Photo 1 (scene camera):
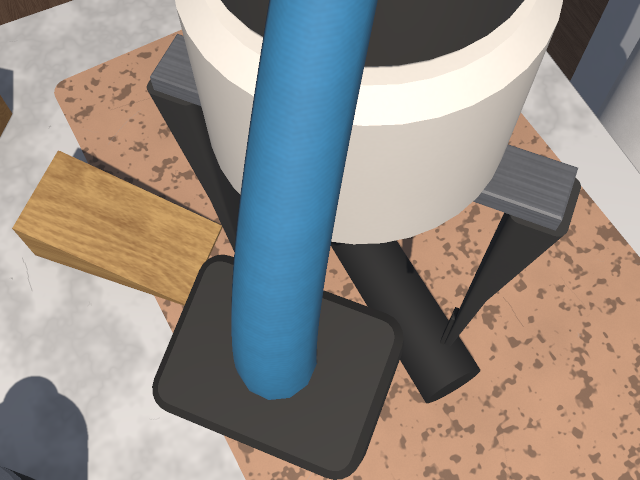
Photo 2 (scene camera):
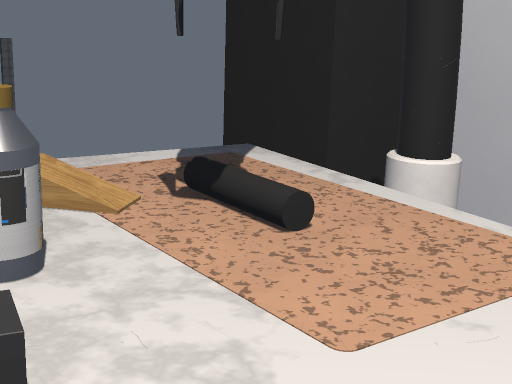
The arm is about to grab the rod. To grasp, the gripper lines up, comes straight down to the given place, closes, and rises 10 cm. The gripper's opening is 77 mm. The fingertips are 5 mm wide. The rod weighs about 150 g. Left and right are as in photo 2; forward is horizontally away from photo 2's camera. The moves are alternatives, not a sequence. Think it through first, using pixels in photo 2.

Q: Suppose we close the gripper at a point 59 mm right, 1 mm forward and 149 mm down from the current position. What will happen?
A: Open fingertips: (250, 217) and (340, 227)
Their height above the table: 11 mm
Way in: clear.
The fingers overlap it by 21 mm from their tips.
They only catch its edge, so the first finger pushes it aside.
Answer: A finger catches its edge, and pushes it aside.

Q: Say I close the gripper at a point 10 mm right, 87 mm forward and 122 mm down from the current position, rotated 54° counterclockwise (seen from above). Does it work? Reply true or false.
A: Open fingertips: (205, 171) and (270, 162)
Their height above the table: 38 mm
Way in: clear.
Between the pads: nothing. They close 3 mm short of it.
Answer: false

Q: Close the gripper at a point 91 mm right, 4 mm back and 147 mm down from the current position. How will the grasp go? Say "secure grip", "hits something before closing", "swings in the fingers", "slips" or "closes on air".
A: Open fingertips: (288, 217) and (380, 227)
Their height above the table: 13 mm
Way in: a finger hits the rod at (289, 194).
Answer: hits something before closing

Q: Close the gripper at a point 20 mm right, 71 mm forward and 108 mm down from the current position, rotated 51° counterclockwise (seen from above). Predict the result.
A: Open fingertips: (214, 159) and (283, 152)
Their height above the table: 52 mm
Way in: clear.
Between the pads: nothing. They close 16 mm short of it.
Answer: The fingers miss it, and close on air.

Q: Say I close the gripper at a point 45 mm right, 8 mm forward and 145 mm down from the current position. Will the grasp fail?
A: Open fingertips: (234, 209) and (323, 219)
Their height above the table: 15 mm
Way in: clear.
The fingers overlap it by 19 mm from their tips.
They meet a corner or a slope.
That's too steep for friction to hold.
Answer: Yes.

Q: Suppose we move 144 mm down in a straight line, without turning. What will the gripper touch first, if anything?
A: Path of the gripper's tip: (228, 37) to (224, 214)
Height above the table: 160 mm to 15 mm
Nothing is in the way.
Answer: Nothing
